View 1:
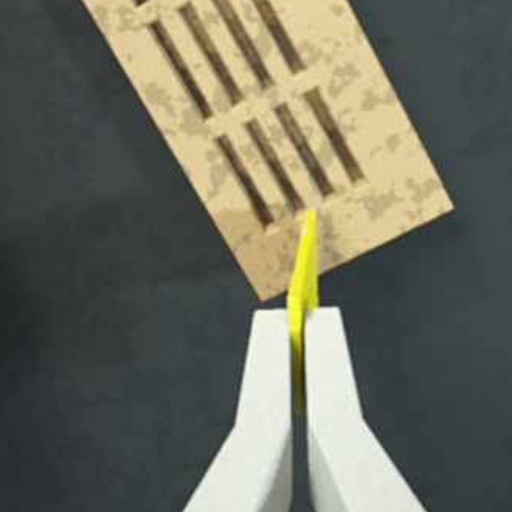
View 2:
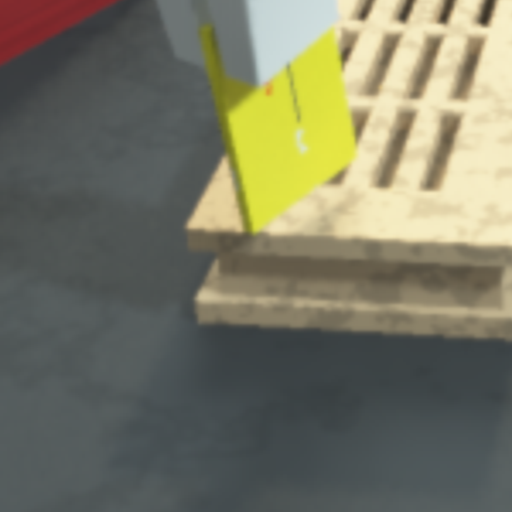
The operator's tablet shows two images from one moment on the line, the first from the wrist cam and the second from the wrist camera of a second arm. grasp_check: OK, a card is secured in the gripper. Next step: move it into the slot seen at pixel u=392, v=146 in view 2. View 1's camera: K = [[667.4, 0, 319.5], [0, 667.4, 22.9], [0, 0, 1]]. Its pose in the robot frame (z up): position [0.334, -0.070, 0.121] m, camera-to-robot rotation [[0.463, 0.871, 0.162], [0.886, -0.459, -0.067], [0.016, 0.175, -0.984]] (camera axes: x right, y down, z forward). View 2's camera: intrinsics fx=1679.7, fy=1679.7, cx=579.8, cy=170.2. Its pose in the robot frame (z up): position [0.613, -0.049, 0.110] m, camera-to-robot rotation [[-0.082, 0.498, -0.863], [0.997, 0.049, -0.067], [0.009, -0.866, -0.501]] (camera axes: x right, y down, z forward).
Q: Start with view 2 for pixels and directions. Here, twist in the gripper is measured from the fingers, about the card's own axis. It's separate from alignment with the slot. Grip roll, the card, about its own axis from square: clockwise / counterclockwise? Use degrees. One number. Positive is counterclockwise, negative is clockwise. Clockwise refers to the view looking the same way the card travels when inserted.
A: 0
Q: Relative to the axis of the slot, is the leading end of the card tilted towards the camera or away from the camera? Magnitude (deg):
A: 2° towards
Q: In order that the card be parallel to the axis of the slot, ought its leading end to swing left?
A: Yes
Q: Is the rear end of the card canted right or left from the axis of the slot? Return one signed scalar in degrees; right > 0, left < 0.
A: -6
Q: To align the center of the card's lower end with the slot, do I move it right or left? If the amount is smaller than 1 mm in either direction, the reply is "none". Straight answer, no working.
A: Right
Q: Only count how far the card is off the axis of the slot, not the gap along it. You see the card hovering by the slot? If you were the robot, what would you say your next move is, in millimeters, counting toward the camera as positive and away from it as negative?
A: -18.5 mm
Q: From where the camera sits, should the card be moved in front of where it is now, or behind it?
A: behind
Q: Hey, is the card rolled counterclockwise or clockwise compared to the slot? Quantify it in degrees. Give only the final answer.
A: 27° clockwise
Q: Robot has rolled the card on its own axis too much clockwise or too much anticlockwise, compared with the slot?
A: clockwise
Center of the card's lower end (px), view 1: (311, 258)
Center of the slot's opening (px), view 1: (305, 155)
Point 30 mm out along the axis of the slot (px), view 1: (304, 216)
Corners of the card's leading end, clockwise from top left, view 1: (306, 209), (315, 209), (317, 305), (308, 304)
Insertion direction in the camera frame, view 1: [-0.02, -0.17, 0.98]
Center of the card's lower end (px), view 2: (302, 193)
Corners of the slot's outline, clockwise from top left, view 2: (396, 109), (416, 110), (388, 187), (367, 186)
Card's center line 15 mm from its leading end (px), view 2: (284, 103)
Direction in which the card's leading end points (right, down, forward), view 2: [0.10, 0.87, 0.49]
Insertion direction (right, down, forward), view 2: [-0.01, 0.87, 0.50]
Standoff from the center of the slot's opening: 3.3 mm
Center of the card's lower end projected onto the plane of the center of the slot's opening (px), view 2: (304, 212)
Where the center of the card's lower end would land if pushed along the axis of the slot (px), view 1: (311, 250)
